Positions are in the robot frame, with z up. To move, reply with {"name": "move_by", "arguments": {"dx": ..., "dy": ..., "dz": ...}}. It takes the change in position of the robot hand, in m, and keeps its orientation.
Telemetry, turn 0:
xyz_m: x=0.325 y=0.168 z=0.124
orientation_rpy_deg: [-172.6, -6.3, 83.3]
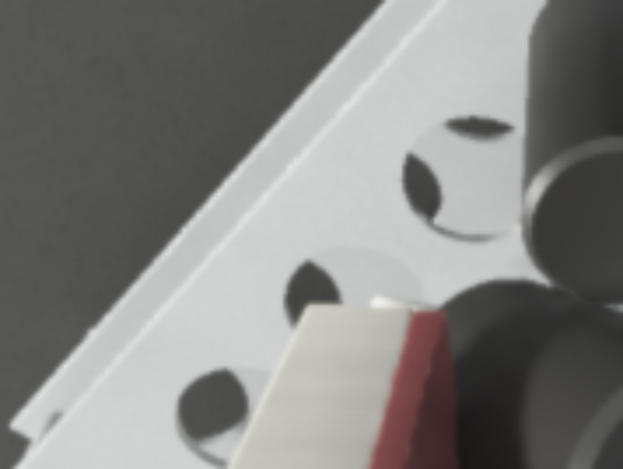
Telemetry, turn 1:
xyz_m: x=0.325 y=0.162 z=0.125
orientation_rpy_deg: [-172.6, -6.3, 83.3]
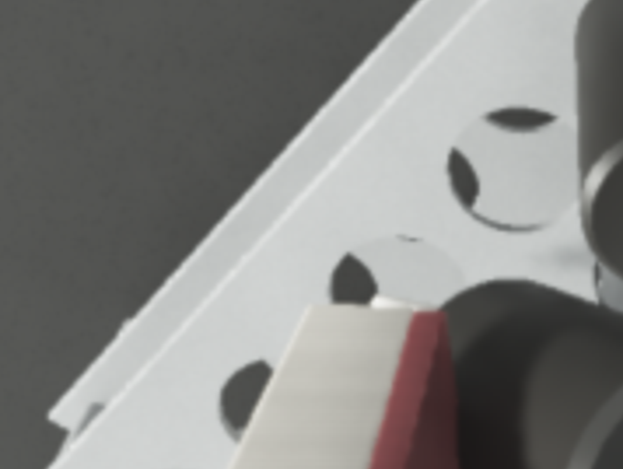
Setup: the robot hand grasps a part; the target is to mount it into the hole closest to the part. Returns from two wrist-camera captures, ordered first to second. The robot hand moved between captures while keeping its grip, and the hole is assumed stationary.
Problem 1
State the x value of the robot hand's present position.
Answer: 0.325 m

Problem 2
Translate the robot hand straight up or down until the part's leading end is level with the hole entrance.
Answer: {"name": "move_by", "arguments": {"dx": 0.000, "dy": 0.000, "dz": -0.009}}

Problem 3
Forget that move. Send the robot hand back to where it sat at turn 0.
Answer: {"name": "move_by", "arguments": {"dx": 0.000, "dy": 0.006, "dz": -0.001}}

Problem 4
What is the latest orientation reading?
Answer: [-172.6, -6.3, 83.3]
